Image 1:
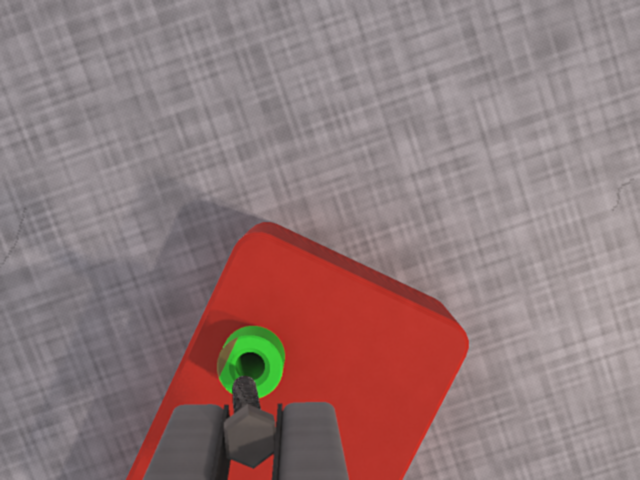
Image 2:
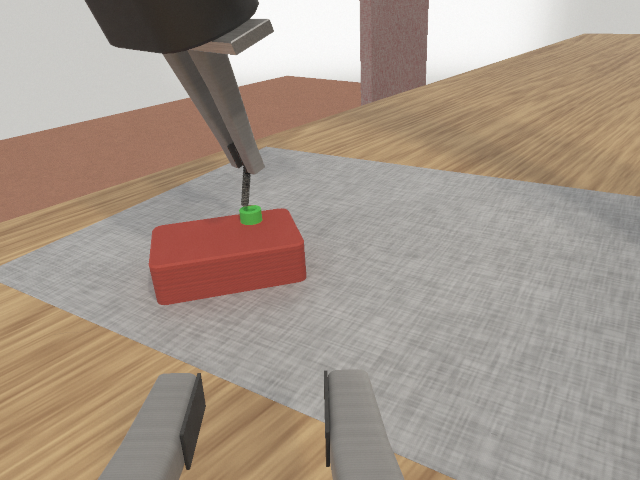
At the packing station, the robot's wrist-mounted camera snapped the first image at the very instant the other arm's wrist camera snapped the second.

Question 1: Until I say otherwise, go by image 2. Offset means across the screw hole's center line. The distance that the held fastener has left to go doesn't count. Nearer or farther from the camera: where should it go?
farther
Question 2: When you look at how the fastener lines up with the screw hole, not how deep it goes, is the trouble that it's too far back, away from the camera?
No
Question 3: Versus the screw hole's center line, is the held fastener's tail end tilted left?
No
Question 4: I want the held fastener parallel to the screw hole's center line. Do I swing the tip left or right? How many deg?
10 degrees right
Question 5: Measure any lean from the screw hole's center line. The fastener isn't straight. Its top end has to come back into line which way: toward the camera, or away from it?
away
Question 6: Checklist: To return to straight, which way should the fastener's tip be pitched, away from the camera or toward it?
The tip should be pitched 4° toward the camera.
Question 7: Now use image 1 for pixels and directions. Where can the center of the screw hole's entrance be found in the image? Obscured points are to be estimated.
(249, 368)
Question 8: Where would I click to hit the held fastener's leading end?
(244, 387)
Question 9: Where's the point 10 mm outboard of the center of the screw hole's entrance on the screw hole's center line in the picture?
(243, 384)
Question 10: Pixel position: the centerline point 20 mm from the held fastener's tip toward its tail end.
(247, 413)
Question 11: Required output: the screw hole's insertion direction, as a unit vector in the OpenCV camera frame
[-0.01, -0.12, 0.99]
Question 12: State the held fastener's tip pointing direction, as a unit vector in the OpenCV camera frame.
[-0.15, 0.00, 0.99]
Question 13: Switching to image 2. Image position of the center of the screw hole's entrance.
(250, 208)
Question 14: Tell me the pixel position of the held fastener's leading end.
(244, 205)
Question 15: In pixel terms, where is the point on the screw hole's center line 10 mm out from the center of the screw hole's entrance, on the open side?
(248, 194)
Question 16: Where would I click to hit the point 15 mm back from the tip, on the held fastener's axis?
(246, 182)
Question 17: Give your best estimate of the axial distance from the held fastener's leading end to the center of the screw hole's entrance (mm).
3.3
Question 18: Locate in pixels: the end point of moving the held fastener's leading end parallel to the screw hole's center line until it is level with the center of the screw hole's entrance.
(245, 209)
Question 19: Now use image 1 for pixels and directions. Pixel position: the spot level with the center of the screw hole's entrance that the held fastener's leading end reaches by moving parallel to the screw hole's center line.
(246, 381)
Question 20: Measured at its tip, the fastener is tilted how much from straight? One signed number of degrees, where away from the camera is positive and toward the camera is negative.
+9°
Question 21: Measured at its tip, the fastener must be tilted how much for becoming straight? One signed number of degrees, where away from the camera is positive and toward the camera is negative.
-9°
